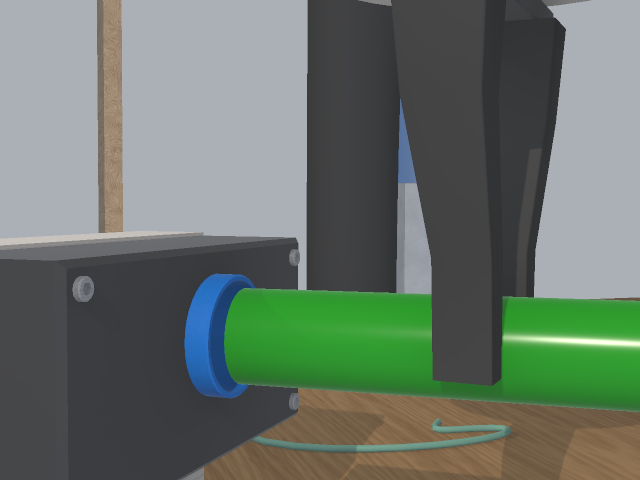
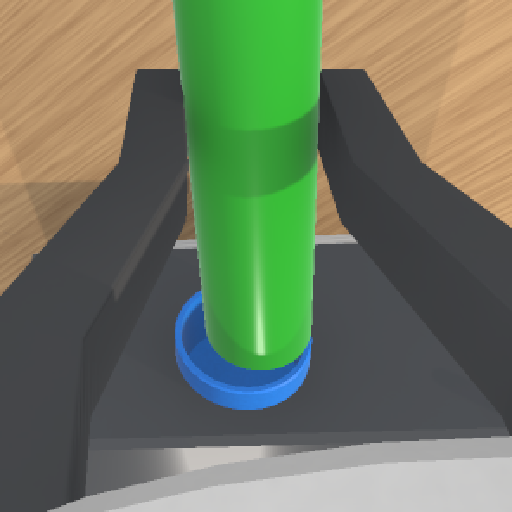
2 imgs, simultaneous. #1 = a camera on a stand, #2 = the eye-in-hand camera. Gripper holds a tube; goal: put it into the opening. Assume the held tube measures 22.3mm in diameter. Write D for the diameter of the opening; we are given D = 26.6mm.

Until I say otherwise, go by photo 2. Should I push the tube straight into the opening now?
No. Swing the tube's back end 3° to the right, pivoting on its tip. Move the tube 3 mm to the left. Then slide it straight in.
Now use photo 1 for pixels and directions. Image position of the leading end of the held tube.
[244, 335]
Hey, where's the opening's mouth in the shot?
[237, 336]
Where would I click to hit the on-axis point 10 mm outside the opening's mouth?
[275, 338]
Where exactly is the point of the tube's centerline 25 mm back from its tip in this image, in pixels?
[347, 341]
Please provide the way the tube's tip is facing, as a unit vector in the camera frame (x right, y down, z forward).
[-0.95, -0.01, 0.31]
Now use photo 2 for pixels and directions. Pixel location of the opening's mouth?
[242, 331]
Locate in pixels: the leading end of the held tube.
[257, 323]
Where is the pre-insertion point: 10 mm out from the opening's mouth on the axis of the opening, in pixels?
[243, 301]
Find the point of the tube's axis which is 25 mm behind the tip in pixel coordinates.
[255, 241]
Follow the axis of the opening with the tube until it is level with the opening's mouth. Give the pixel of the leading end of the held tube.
[257, 333]
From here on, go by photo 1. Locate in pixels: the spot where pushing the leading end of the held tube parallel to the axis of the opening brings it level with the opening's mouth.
[231, 335]
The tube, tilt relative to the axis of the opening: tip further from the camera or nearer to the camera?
Nearer
